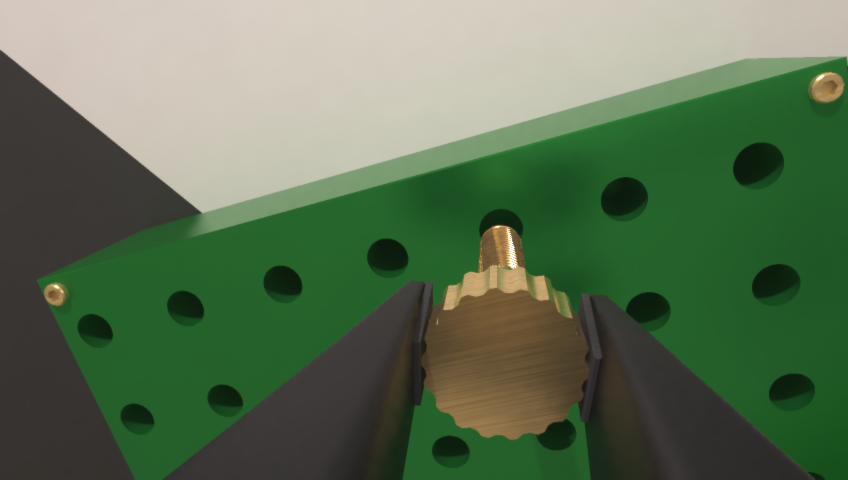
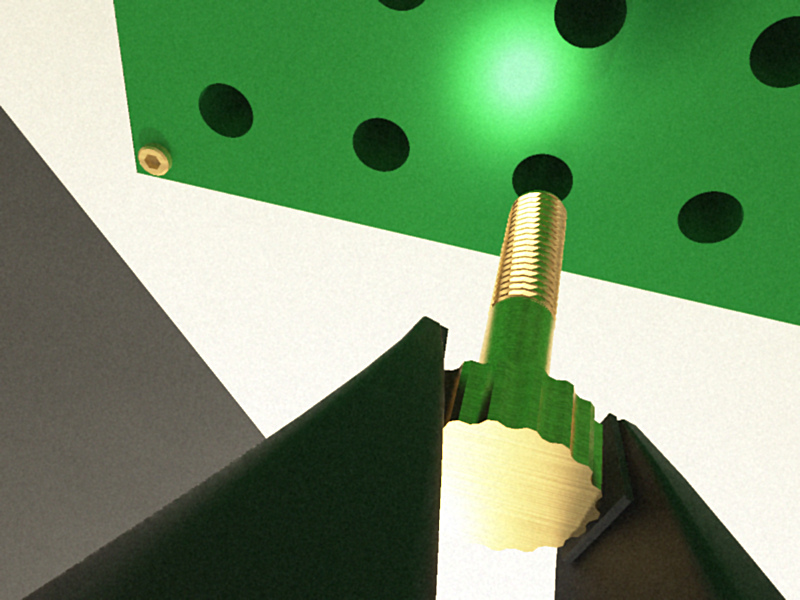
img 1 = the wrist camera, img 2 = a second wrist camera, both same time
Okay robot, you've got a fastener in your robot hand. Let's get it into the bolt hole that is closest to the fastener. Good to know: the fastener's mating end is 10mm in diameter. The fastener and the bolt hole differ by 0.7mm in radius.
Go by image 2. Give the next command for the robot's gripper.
It's lined up and straight, so push it straight in.
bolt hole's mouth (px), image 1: [501, 230]
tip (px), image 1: [500, 244]
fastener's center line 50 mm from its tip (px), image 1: [503, 336]
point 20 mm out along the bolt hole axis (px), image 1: [501, 254]
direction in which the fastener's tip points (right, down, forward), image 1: [0.12, -0.28, 0.95]
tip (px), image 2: [538, 213]
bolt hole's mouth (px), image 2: [542, 181]
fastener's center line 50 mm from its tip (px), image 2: [504, 427]
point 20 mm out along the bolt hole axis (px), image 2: [533, 240]
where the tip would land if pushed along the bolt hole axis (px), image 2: [543, 180]
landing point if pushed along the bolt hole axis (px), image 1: [500, 231]
